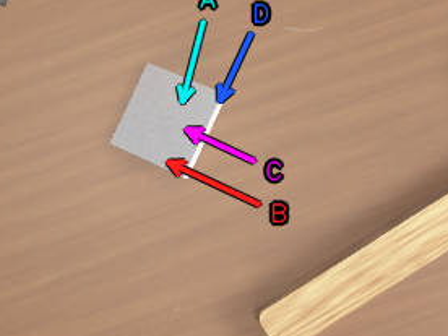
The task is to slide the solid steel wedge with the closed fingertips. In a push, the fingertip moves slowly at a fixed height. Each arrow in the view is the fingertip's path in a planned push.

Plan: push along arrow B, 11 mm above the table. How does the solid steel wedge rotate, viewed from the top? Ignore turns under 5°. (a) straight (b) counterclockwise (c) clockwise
c

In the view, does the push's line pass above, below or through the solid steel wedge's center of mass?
Below it

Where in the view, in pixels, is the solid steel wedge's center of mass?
(176, 124)

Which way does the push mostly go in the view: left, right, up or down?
left

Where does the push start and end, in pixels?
From (258, 204) to (169, 162)
